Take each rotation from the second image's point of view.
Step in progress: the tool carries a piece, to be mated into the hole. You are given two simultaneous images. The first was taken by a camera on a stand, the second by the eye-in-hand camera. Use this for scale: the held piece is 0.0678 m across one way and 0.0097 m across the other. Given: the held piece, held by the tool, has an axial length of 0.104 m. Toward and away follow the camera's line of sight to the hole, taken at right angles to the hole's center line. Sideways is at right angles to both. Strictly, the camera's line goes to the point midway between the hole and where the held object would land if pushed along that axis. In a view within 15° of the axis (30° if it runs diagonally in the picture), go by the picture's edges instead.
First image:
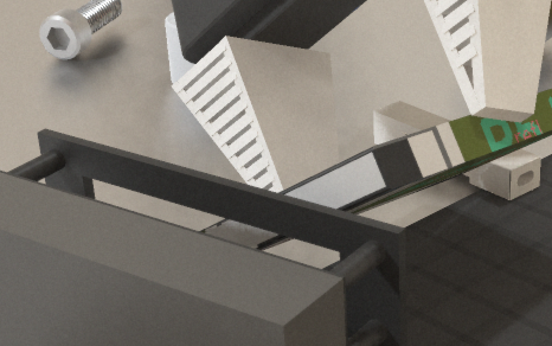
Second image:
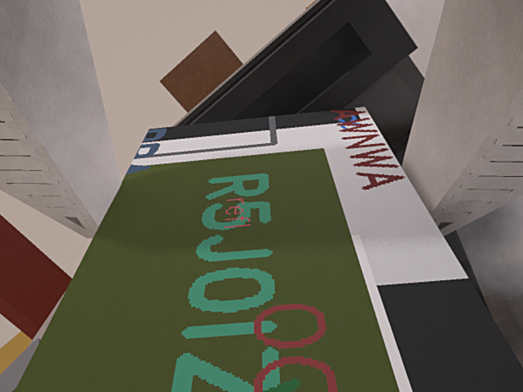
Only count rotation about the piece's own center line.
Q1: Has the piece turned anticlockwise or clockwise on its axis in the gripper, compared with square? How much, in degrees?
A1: anticlockwise, 7 degrees
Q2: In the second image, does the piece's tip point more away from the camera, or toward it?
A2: away
